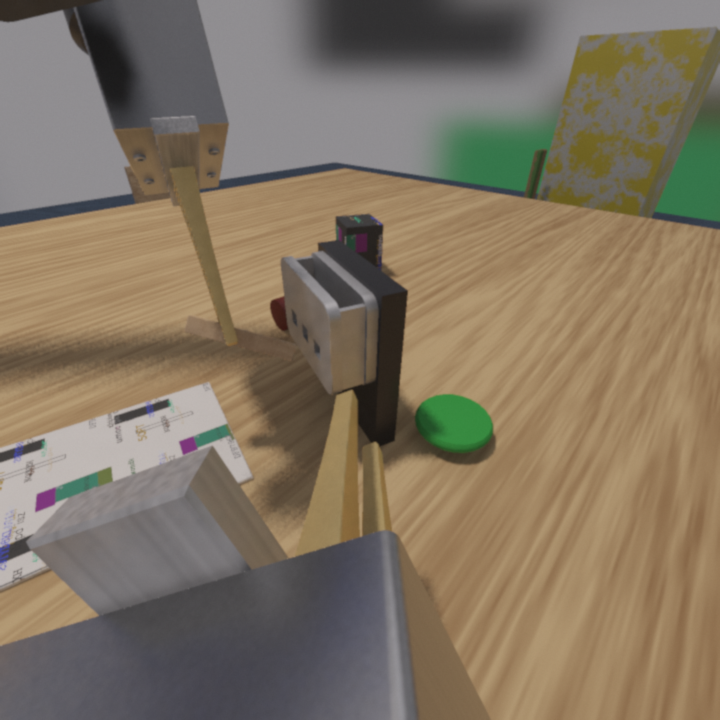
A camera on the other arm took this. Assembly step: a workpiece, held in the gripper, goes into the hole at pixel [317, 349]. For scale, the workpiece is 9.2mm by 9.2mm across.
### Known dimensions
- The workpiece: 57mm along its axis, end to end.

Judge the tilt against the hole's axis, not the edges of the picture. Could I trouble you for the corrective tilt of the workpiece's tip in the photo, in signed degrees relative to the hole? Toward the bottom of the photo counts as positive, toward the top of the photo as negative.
-30°
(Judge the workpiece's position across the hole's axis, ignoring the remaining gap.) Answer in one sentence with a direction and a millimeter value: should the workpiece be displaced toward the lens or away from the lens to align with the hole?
It should be displaced 10 mm toward the lens.
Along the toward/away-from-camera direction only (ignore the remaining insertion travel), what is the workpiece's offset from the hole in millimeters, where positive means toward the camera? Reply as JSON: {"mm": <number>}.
{"mm": -10}
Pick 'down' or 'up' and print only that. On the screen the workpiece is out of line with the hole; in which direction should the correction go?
down
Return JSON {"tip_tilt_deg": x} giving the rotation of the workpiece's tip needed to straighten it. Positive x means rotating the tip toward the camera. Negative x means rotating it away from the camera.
{"tip_tilt_deg": -8}
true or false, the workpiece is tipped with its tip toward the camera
true
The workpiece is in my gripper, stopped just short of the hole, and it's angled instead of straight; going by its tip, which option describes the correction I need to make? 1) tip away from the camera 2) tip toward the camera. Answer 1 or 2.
1
